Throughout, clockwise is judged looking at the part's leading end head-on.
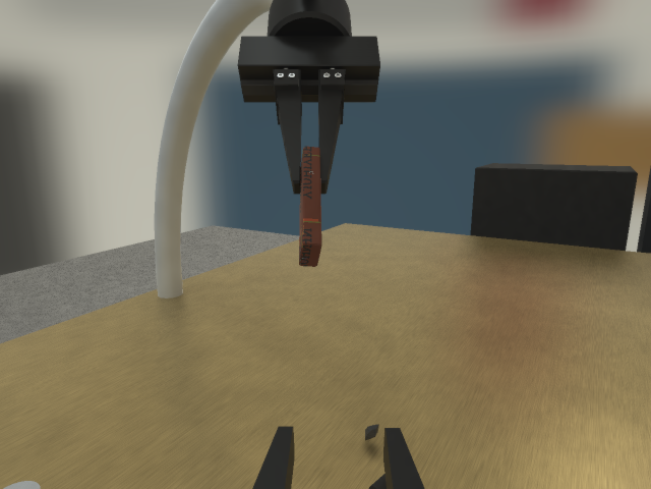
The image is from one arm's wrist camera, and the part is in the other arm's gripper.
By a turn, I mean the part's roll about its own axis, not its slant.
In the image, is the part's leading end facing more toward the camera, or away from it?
Toward
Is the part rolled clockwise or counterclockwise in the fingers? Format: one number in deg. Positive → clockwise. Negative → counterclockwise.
7
